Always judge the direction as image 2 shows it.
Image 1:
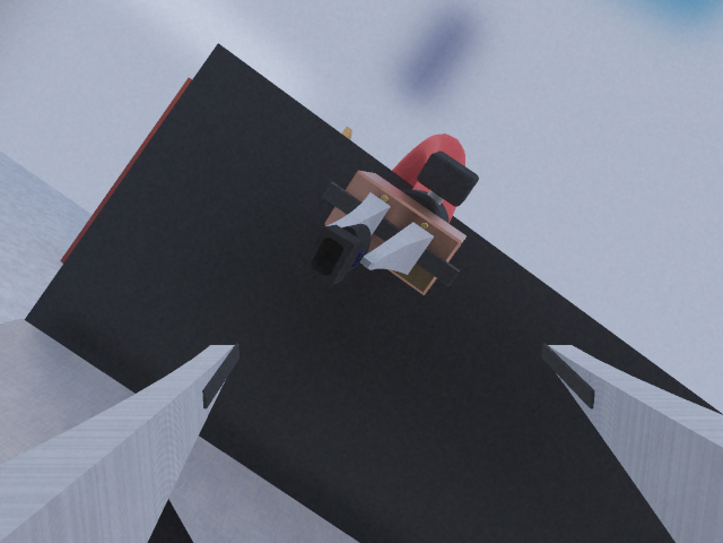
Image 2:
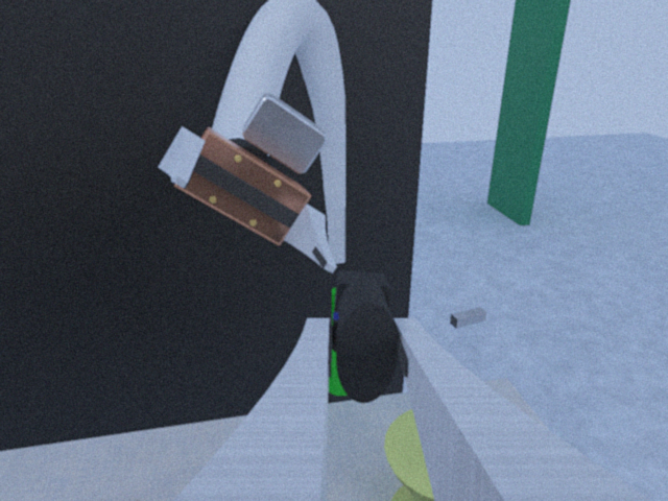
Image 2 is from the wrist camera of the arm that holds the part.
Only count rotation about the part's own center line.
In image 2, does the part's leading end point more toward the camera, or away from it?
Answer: Away

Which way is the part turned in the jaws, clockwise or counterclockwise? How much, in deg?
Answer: 4.1 degrees clockwise

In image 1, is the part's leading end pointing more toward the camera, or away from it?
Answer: Toward
